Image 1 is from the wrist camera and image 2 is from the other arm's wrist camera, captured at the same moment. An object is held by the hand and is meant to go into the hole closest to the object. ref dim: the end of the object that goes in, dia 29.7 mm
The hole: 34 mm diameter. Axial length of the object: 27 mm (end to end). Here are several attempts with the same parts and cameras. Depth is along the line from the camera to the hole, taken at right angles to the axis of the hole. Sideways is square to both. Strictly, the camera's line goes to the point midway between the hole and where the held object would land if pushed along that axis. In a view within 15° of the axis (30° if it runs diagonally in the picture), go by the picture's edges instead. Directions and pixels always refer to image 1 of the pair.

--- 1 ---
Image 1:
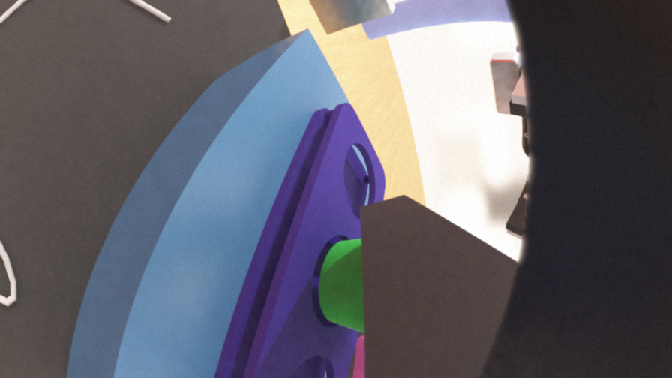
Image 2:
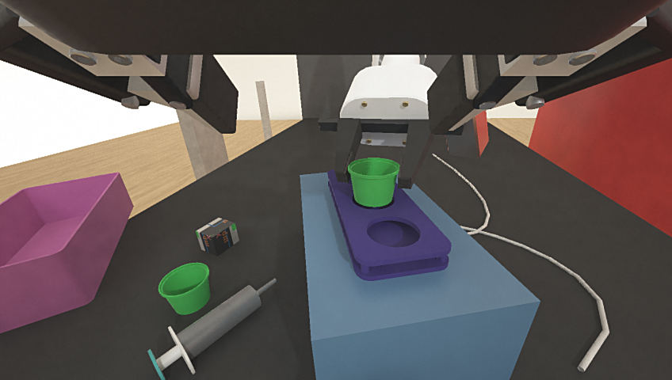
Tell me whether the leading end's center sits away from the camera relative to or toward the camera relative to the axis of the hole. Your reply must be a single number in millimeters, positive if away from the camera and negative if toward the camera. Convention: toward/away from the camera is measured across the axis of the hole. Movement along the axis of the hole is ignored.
0.0
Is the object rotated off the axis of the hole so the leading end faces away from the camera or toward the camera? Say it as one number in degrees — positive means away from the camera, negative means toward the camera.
0.0
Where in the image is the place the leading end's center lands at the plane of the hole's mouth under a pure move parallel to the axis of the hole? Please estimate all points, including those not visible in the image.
x=339, y=281
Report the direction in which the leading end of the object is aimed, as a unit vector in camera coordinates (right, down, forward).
[-0.87, 0.07, 0.49]
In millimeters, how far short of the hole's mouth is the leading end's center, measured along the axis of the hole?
1.1 mm

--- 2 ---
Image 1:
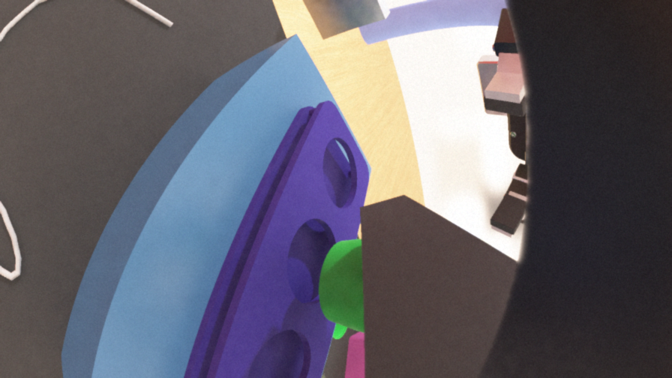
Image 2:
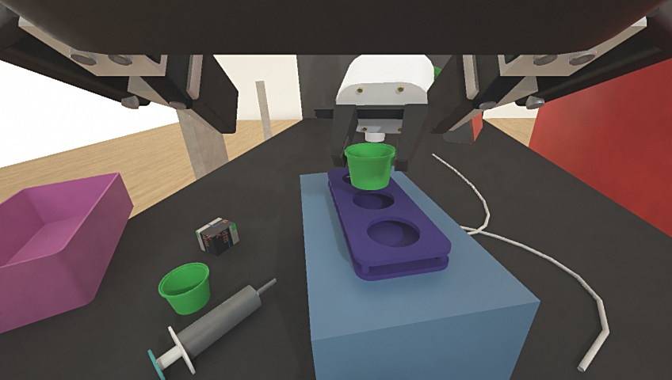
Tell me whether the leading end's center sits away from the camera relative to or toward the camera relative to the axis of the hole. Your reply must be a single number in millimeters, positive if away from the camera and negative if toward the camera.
-0.6
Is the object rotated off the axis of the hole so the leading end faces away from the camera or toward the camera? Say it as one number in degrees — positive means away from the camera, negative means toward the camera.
0.0
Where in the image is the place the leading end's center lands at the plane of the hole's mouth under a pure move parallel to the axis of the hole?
x=313, y=277
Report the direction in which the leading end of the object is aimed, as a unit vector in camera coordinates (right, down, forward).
[-0.87, 0.07, 0.49]
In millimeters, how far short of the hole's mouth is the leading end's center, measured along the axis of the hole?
12.4 mm

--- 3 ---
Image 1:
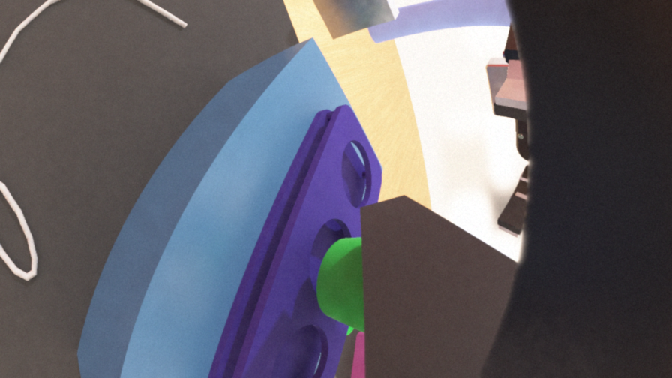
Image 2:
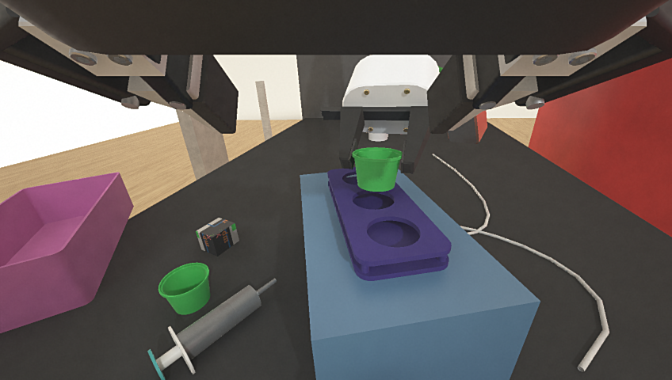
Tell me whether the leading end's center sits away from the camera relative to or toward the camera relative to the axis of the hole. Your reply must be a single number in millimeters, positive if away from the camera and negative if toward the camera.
-6.9
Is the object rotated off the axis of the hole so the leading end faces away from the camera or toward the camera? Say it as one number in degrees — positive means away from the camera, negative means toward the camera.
3.1
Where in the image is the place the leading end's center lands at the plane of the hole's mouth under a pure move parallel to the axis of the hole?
x=323, y=275
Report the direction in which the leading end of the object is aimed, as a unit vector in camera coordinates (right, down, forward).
[-0.82, 0.03, 0.57]
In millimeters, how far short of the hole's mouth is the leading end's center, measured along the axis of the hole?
8.2 mm

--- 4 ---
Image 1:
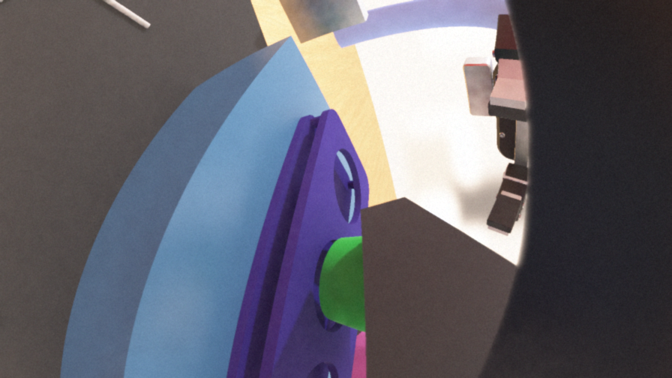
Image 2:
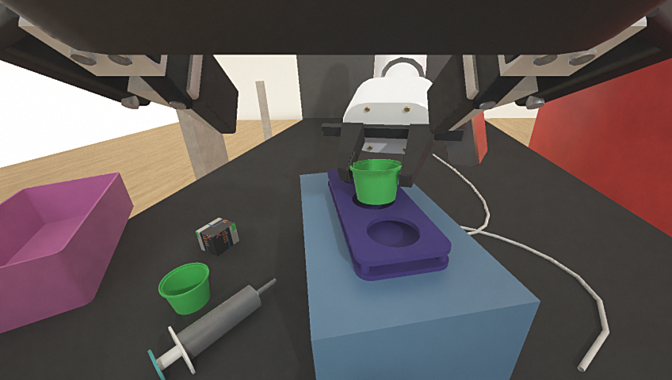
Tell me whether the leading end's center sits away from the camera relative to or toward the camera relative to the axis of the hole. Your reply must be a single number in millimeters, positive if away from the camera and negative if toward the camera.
-1.3
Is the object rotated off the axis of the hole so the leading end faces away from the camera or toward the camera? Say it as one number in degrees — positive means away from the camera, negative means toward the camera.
1.7
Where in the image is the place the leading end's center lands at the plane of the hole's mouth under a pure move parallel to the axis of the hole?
x=335, y=279
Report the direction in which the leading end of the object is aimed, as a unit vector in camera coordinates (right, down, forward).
[-0.89, 0.02, 0.45]
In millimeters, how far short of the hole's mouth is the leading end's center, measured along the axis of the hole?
2.1 mm

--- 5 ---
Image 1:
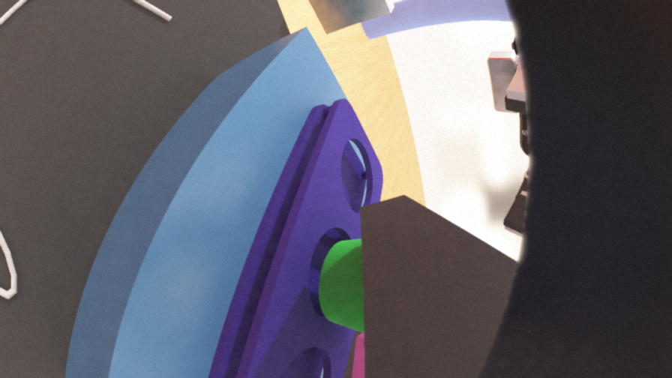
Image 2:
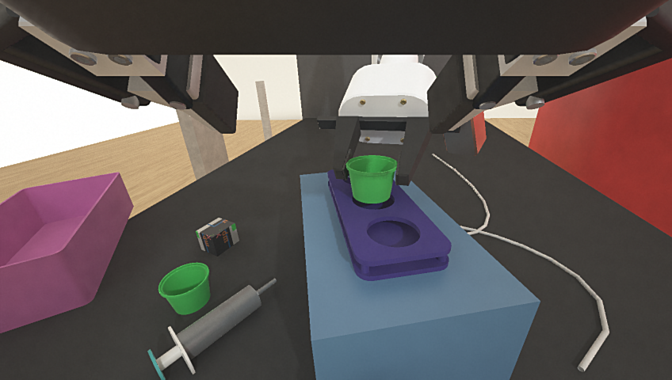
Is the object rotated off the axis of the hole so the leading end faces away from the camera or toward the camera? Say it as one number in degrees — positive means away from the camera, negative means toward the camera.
0.0
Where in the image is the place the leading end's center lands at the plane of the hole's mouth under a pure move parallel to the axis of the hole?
x=335, y=280
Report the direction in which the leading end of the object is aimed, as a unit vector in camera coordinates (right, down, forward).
[-0.87, 0.07, 0.49]
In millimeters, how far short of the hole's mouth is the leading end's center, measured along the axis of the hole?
2.7 mm
